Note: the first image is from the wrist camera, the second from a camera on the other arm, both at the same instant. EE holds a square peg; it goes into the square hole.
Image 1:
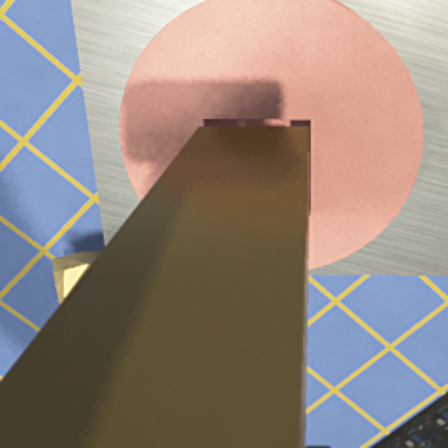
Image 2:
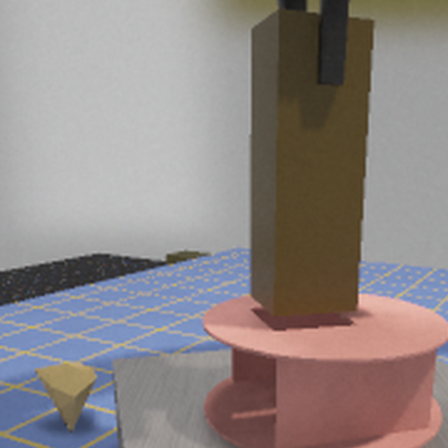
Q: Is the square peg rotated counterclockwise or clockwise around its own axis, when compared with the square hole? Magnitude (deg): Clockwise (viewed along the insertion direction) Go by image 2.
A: 0 degrees
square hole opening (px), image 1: (258, 168)
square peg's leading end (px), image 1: (256, 176)
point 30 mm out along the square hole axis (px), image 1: (246, 210)
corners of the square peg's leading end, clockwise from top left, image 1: (199, 126), (309, 126), (309, 224), (205, 224)
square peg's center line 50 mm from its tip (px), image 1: (230, 265)
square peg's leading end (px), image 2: (301, 303)
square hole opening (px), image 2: (301, 316)
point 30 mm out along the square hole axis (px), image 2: (303, 255)
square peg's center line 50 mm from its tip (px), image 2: (304, 198)
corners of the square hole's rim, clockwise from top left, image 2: (249, 308), (324, 303), (358, 324), (273, 331)
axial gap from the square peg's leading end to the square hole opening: 6.6 mm
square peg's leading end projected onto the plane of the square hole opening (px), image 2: (301, 316)
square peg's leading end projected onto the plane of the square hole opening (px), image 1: (258, 169)
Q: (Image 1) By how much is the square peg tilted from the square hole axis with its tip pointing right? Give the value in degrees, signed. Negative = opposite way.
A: 0
